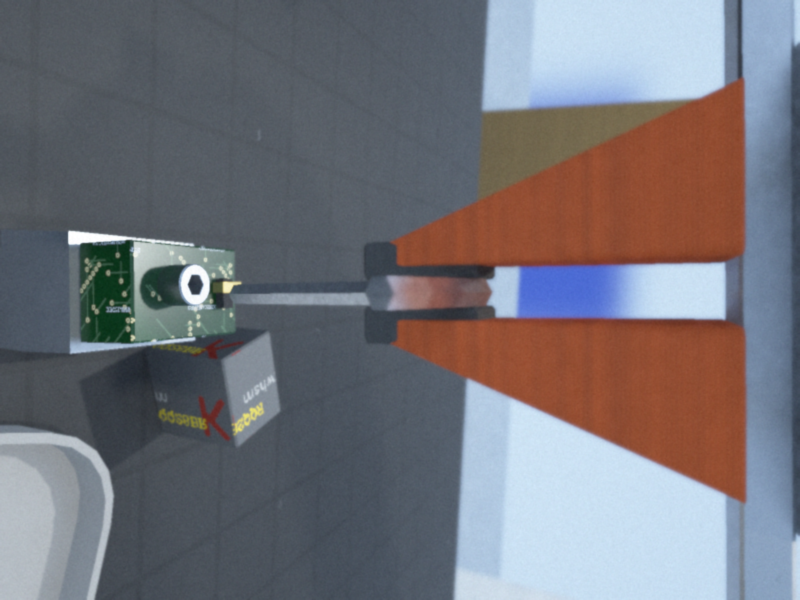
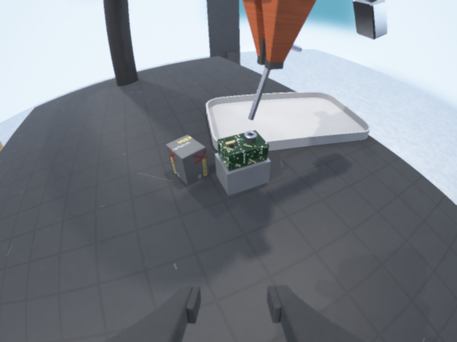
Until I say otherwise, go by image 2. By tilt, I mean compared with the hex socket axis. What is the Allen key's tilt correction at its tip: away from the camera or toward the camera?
The tip needs 9° away from the camera.
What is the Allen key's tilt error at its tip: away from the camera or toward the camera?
The tip is off by 9° toward the camera.
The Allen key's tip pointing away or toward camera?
toward
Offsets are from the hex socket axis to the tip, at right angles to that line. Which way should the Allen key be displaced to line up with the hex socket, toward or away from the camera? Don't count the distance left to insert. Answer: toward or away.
toward
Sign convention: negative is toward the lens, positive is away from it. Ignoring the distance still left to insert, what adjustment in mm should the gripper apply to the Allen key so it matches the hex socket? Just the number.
-2.2
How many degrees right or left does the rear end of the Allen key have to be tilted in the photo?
14° left.
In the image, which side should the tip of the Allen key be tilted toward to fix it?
Right
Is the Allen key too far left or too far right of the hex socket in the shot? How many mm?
Left, 0.7 mm
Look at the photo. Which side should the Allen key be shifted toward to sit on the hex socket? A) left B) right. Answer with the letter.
B
